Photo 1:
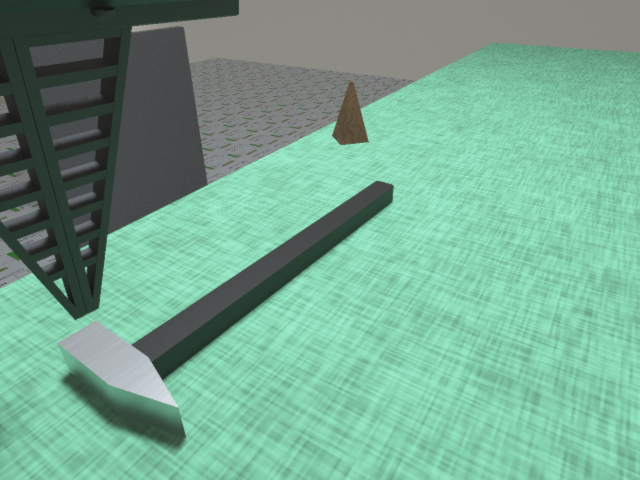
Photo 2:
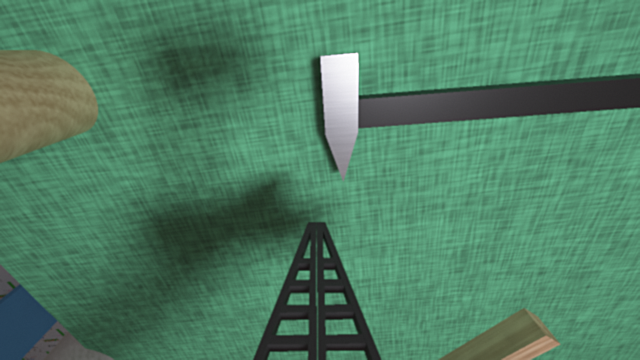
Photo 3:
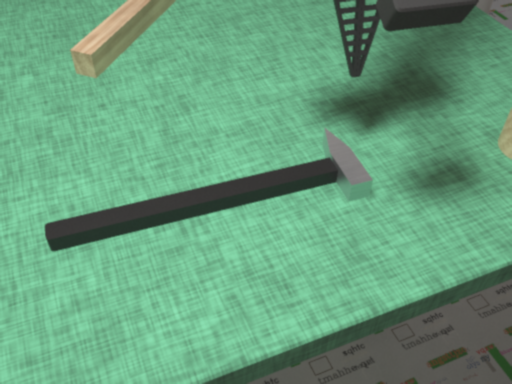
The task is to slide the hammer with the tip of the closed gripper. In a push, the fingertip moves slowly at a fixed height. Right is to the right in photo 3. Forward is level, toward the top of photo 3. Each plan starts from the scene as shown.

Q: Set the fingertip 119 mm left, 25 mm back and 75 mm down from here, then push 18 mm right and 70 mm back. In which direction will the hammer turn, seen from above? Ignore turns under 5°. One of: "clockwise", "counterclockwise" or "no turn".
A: counterclockwise

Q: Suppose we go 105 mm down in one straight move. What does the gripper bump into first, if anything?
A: The table

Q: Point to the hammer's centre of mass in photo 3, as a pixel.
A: (320, 173)
